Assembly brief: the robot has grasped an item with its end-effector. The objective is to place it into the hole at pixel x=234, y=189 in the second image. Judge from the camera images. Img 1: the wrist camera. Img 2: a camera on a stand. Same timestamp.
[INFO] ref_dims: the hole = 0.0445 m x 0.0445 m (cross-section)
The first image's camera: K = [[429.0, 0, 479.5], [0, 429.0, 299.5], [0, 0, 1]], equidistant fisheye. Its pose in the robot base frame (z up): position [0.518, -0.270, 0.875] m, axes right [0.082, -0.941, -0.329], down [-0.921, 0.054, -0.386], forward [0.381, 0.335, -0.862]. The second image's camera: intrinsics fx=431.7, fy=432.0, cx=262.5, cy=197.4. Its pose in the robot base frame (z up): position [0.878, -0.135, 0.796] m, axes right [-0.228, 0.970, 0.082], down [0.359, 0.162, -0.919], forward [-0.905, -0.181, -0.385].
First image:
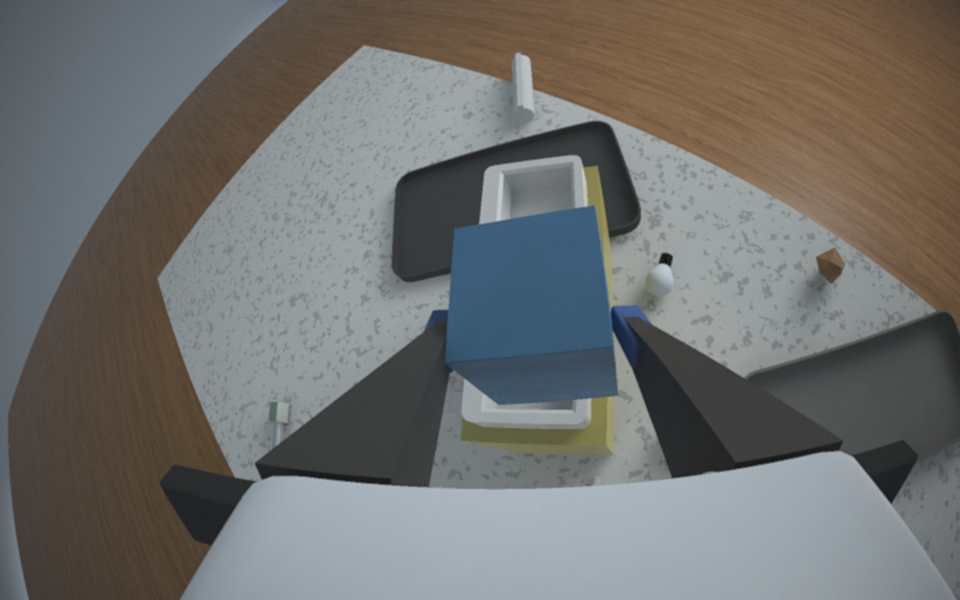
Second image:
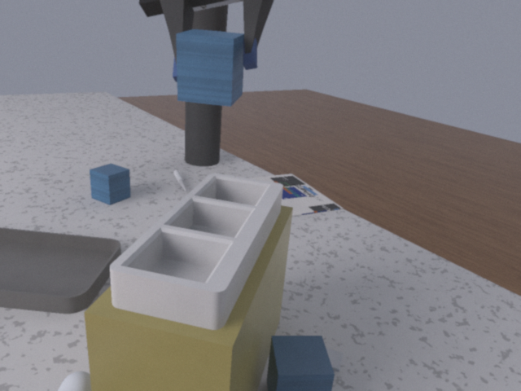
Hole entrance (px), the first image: [529, 365]
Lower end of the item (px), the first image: [555, 344]
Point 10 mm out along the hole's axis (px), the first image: [525, 360]
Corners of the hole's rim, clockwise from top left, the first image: [491, 326], [573, 322], [572, 409], [484, 408]
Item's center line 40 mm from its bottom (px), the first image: [529, 290]
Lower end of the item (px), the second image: [211, 97]
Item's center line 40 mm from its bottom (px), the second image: [212, 42]
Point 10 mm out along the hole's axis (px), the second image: [234, 177]
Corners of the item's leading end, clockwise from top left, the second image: [177, 100], [194, 89], [242, 94], [231, 106]
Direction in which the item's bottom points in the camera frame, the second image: [-0.07, 0.90, 0.44]
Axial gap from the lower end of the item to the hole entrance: 67.7 mm
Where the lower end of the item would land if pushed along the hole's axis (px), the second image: [208, 180]
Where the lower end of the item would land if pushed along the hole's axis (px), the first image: [578, 384]
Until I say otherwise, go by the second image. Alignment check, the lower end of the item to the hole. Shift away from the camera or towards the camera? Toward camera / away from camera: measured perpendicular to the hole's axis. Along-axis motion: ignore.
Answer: Towards
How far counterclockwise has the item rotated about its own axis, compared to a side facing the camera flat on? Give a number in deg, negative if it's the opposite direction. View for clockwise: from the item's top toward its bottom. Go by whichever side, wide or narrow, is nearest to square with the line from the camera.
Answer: -15
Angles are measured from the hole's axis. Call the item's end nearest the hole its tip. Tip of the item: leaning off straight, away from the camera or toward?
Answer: Away
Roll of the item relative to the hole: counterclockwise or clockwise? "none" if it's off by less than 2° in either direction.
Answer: Counterclockwise
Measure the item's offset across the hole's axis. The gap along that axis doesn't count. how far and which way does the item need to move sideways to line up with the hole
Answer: 20.9 mm right
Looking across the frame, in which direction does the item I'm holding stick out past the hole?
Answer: To the left.
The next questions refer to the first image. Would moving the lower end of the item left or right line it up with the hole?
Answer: Left
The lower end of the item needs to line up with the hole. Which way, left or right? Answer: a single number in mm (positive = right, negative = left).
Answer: -24.1
